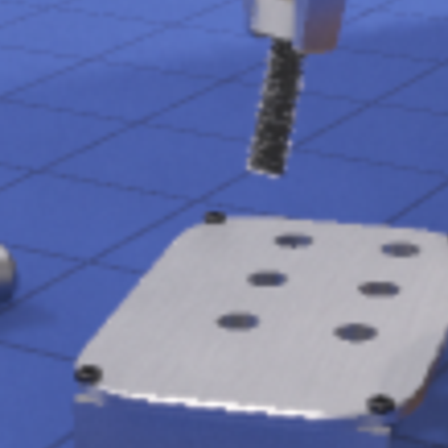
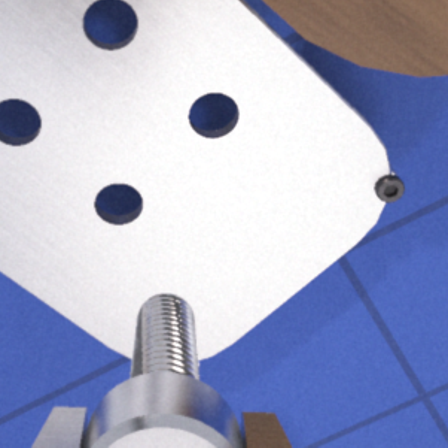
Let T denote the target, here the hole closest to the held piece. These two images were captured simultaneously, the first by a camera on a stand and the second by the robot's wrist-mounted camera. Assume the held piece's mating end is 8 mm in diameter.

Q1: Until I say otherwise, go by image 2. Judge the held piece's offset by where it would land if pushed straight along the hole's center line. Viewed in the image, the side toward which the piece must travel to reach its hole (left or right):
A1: Left
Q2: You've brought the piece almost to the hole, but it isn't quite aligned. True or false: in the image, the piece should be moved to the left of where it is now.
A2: True
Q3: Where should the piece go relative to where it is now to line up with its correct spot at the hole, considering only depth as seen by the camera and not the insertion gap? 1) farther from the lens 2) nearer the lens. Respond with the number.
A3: 1
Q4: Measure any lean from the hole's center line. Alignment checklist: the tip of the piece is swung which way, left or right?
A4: right
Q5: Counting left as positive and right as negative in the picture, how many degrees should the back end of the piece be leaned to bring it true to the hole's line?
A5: -3.3°
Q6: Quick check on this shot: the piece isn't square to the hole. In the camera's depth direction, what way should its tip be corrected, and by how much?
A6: Toward the camera, 14.8°
